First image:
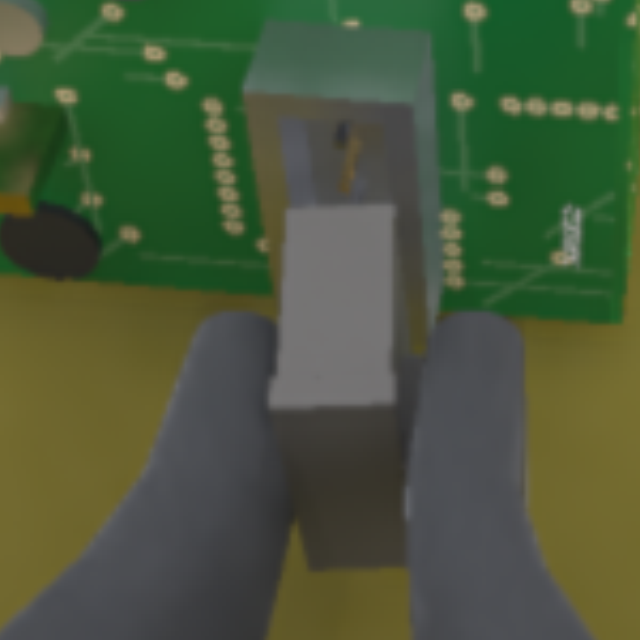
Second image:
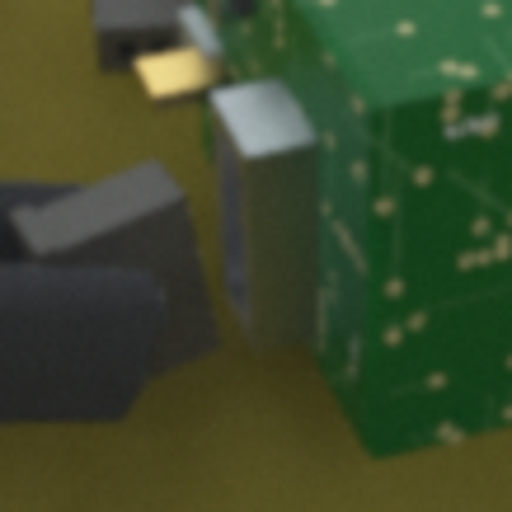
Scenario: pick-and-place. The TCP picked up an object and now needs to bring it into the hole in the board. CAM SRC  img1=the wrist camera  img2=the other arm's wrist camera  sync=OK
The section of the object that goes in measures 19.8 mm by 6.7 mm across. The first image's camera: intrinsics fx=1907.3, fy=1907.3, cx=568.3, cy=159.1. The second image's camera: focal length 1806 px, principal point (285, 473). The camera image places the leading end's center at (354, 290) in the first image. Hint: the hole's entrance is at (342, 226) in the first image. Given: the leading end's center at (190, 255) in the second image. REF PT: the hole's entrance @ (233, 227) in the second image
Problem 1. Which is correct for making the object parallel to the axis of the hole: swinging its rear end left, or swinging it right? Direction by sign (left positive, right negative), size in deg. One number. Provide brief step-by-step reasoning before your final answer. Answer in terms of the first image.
Leading end at (354, 290)
10 mm back along its center line: (350, 421)
If it were straight, that would be at (325, 409)
The difference has a component of 26.8 px right
At about 15.8 px/mm, that's 26.8 / 15.8 = 1.7 mm
Its rear end leans asin(1.7 / 10) = 10° that way, so its leading end points left
So: 10
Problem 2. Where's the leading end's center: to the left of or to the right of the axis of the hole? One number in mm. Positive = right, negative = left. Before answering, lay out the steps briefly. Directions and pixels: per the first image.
Leading end at (354, 290), hole at (342, 226)
Gap along the axis ≈ 4.9 mm
Pushed straight in, it lands at (367, 236)
Its miss has a component of 26.9 px right
Scale that way ≈ 14.64 px/mm
Offset = 26.9 / 14.64 = 1.8 mm
So: 1.8
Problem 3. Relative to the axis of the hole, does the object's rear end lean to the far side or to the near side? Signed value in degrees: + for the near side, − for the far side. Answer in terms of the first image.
-5
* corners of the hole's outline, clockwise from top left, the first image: (277, 116), (383, 124), (400, 325), (305, 317)
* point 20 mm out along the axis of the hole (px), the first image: (281, 464)
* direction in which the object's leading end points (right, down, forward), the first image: [-0.04, -0.79, 0.61]
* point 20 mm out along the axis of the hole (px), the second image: (34, 272)
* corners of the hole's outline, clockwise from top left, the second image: (217, 122), (240, 163), (247, 326), (226, 285)
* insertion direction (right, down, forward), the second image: [0.95, -0.25, 0.22]
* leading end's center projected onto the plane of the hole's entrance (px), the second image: (238, 244)
